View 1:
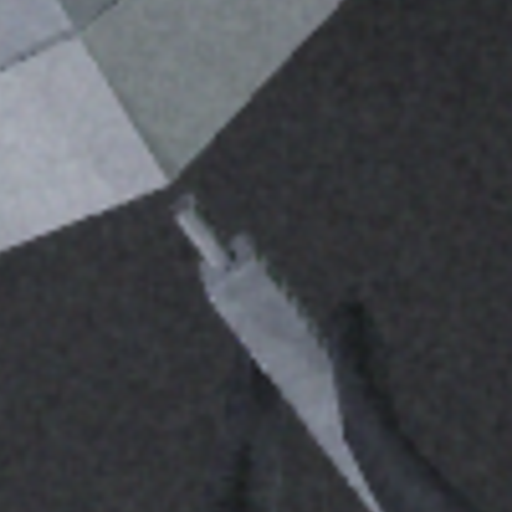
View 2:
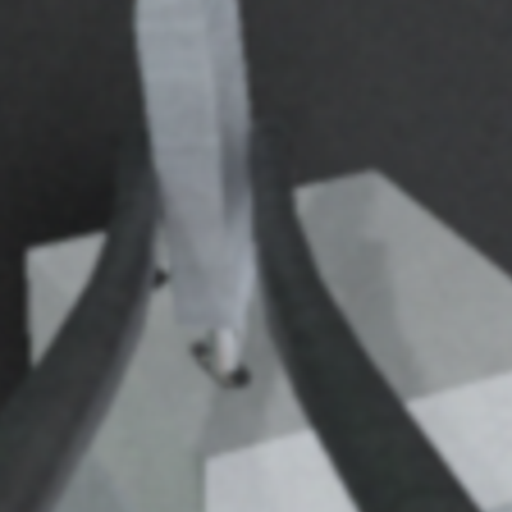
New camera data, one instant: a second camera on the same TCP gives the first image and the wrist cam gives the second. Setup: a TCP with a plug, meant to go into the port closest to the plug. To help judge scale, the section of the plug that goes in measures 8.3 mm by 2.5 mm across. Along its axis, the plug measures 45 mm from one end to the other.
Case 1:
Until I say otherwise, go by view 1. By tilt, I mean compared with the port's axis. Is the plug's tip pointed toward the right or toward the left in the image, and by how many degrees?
Toward the left, 5.4°

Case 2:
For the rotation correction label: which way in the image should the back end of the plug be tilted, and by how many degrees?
Left, 5.4°

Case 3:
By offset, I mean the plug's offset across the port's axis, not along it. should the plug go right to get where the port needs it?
yes

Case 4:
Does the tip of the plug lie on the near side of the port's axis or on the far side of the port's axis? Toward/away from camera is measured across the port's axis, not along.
Near side

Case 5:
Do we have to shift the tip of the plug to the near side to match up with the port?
No

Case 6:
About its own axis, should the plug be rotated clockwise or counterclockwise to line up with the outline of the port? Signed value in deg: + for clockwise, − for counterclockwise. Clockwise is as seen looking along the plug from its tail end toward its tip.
-36.5

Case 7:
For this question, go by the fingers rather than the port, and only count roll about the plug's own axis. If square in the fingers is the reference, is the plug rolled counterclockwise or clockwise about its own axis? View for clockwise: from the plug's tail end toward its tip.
Clockwise

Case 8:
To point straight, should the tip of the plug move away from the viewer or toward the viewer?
toward

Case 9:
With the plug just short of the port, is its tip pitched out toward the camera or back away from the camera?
Back away from the camera

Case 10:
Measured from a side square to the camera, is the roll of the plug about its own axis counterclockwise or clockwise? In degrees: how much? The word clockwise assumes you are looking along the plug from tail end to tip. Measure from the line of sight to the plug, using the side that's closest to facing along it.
Hard to tell from this view: probably between 18.0° clockwise and 10.0° counterclockwise. I'd look again from closer, or from another side.
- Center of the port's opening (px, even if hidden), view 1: (168, 141)
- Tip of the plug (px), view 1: (182, 203)
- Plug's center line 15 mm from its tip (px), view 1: (273, 324)
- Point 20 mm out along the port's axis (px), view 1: (269, 306)
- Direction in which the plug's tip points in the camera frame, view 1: [-0.58, -0.78, -0.25]
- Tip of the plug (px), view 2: (230, 348)
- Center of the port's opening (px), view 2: (220, 364)
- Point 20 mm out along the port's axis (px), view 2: (220, 183)
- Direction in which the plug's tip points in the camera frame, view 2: [0.11, 0.88, 0.47]
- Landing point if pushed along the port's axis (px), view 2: (229, 392)
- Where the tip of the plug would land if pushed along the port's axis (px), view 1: (156, 160)

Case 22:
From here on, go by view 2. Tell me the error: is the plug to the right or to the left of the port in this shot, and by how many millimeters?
To the right, 1.0 millimeters

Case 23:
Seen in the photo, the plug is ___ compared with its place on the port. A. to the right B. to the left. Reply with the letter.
A

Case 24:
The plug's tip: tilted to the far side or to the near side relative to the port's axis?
Far side

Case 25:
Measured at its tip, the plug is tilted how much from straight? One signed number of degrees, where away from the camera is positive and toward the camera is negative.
+3.4°
